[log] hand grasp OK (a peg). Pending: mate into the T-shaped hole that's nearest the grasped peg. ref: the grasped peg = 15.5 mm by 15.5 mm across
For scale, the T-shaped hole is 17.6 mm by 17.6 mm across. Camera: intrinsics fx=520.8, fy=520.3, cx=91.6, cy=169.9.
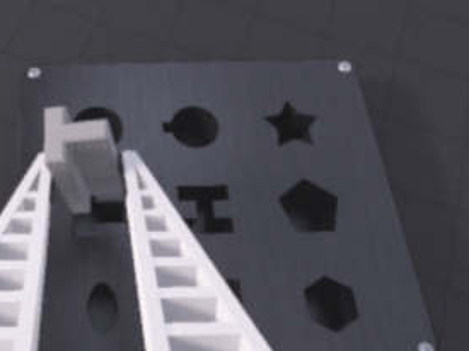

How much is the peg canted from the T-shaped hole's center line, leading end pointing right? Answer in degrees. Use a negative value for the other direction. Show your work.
Leading end at (99, 188)
30 mm back along its center line: (79, 140)
If it were straight, that would be at (100, 139)
The difference has a component of 20.9 px left
At about 4.03 px/mm, that's 20.9 / 4.03 = 5.2 mm
Its upper end leans asin(5.2 / 30) = 10° that way, so its leading end points right
Final answer: 10

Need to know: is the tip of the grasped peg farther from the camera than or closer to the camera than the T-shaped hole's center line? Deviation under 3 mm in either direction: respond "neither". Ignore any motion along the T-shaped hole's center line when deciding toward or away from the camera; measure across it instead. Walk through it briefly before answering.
Leading end at (99, 188), T-shaped hole at (99, 211)
Gap along the axis ≈ 22.3 mm
Pushed straight in, it lands at (98, 214)
Its miss has a component of 3.4 px closer to the camera
Scale that way ≈ 2.76 px/mm
Offset = 3.4 / 2.76 = 1.2 mm
Final answer: neither
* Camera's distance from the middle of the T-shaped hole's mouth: 17.7 cm
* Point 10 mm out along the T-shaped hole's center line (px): (100, 200)
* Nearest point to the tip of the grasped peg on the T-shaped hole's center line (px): (100, 184)
